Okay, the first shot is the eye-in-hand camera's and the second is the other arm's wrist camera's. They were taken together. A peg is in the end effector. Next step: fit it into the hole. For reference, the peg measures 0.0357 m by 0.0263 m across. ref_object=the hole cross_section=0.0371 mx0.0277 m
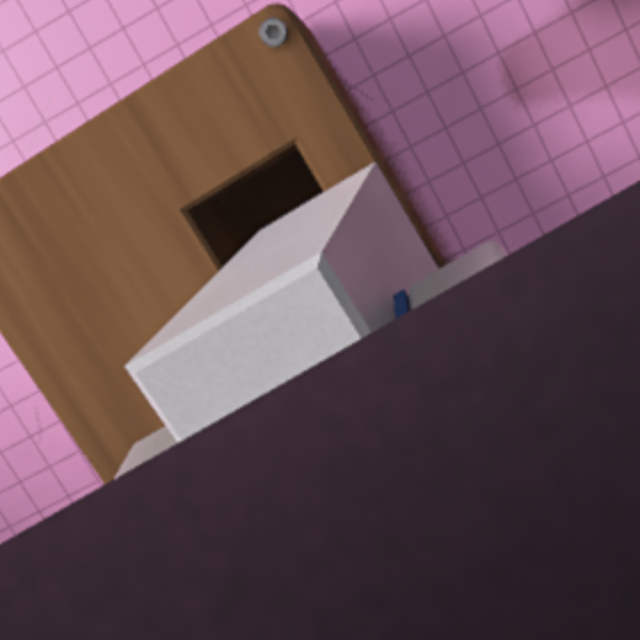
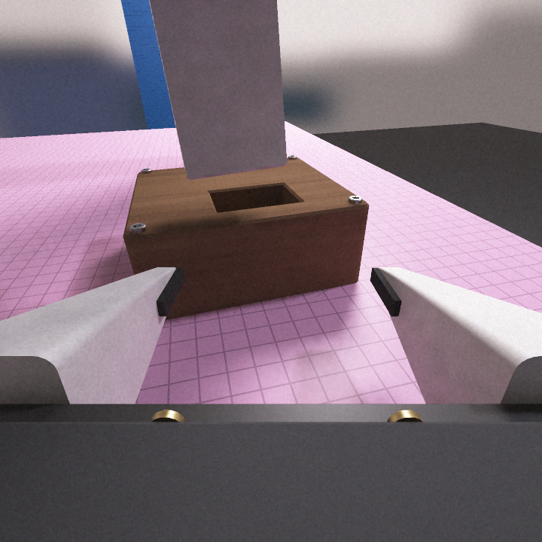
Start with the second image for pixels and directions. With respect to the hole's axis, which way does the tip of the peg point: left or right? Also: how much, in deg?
Right, 3°

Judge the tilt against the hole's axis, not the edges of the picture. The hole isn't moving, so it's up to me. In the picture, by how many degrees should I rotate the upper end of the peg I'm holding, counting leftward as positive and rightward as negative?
-3°

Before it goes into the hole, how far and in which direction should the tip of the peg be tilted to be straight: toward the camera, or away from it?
4° away from the camera

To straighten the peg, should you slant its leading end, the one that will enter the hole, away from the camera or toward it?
away

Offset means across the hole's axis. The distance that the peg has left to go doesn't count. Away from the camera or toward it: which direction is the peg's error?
Toward the camera.

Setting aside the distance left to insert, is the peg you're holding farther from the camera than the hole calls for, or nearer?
Nearer

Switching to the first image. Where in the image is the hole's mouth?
[285, 252]

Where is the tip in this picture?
[365, 274]

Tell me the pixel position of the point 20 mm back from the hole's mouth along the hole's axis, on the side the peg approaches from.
[273, 266]

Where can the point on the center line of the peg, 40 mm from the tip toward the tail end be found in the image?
[343, 335]

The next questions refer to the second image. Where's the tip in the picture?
[232, 167]

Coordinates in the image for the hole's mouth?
[253, 196]

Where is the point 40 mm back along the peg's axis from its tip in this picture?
[214, 41]

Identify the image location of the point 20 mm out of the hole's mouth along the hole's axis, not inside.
[250, 150]

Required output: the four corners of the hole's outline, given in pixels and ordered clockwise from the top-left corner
[209, 191], [282, 183], [302, 201], [217, 211]

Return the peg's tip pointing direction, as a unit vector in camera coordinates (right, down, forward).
[0.09, 0.87, 0.48]

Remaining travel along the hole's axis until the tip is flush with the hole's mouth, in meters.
0.0174 m

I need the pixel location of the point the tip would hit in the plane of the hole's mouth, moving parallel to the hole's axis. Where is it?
[236, 210]

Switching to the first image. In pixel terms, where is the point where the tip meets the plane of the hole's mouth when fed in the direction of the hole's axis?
[368, 261]

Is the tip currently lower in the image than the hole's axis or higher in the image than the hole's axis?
Lower

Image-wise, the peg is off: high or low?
Low

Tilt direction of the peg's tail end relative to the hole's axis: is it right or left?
Left

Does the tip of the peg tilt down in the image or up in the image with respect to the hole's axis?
Up

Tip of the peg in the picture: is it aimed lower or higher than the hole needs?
higher
